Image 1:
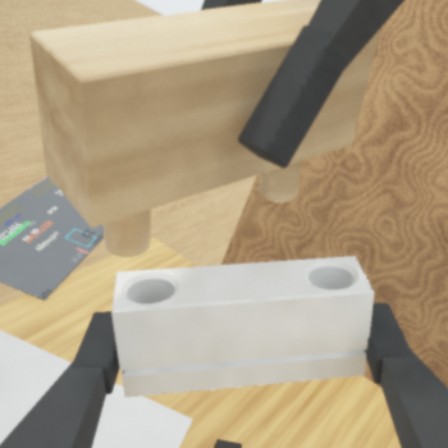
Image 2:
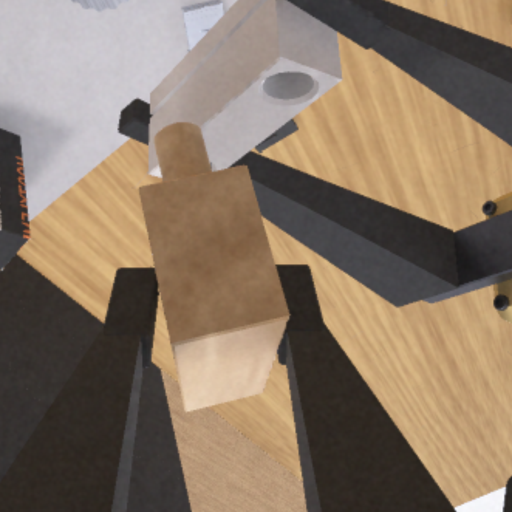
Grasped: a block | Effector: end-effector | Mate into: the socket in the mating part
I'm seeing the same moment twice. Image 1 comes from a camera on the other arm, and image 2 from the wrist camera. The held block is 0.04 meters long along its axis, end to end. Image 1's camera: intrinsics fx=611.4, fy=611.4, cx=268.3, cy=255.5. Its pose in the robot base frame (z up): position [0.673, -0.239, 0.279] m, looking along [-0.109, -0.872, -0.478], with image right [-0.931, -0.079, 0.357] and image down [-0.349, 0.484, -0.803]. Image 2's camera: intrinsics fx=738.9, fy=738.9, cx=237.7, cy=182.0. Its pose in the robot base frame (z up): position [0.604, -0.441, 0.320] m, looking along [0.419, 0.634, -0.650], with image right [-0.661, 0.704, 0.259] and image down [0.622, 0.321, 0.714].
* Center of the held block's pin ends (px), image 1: (208, 216)
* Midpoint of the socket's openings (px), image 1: (242, 281)
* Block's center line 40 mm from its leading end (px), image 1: (224, 28)
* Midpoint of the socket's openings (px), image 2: (235, 133)
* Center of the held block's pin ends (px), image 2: (180, 179)
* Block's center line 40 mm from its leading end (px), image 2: (227, 374)
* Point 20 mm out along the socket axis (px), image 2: (238, 220)
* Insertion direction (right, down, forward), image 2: [-0.03, -0.89, 0.45]
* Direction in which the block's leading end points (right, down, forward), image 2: [-0.24, -0.88, 0.42]
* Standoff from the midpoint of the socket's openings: 10.6 mm
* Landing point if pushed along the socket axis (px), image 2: (181, 134)
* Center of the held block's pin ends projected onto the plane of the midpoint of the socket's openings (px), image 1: (210, 259)

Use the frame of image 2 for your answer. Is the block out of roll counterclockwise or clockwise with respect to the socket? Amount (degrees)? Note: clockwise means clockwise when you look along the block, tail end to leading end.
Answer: Counterclockwise, 30.8°

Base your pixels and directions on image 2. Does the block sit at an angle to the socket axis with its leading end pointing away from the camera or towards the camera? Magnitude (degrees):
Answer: Towards, 0.6°

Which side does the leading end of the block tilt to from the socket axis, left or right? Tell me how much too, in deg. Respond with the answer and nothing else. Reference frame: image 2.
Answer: Left, 12.2°

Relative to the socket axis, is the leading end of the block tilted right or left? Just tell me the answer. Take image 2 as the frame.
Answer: Left

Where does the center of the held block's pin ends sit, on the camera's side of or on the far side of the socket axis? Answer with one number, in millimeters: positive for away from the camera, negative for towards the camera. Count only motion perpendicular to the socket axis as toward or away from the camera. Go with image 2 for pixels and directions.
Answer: +0.3

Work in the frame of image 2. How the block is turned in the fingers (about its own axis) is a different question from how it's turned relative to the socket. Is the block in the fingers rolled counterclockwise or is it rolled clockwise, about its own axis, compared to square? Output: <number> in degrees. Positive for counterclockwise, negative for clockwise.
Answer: -0.6

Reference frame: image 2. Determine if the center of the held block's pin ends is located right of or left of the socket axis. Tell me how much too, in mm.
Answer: Left, 11.3 mm

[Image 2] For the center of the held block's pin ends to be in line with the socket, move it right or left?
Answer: Right
